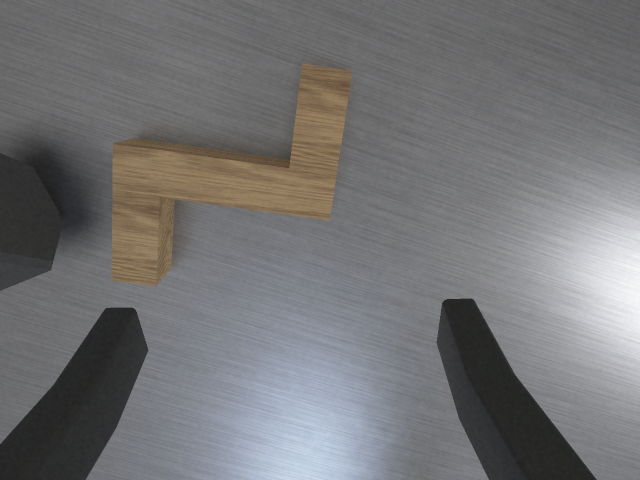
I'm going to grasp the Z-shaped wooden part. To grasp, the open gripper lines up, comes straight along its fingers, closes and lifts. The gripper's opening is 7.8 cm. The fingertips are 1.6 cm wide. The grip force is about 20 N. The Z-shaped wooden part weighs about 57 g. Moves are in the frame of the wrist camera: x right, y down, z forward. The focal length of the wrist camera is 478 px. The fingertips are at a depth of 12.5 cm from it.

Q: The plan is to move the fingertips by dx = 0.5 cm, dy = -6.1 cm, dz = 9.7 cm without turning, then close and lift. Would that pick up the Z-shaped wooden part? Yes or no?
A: No
